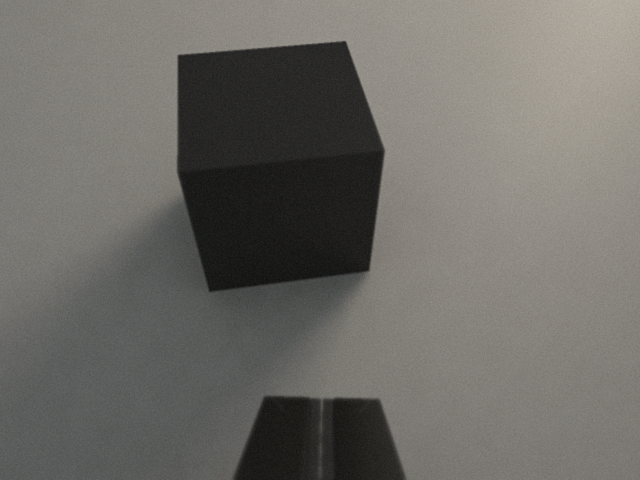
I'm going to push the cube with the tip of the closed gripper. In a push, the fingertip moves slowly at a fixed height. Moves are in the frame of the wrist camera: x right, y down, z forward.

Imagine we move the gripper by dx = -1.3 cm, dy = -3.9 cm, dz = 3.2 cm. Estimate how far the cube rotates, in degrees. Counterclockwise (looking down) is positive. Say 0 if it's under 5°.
-11

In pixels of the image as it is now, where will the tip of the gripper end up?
[263, 231]
